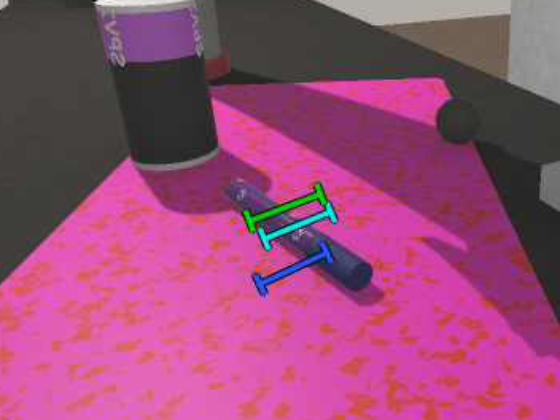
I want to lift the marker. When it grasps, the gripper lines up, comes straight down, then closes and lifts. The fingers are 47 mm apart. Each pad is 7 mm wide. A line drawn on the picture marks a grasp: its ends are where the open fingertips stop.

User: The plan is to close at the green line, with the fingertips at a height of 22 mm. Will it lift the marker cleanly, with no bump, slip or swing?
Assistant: No
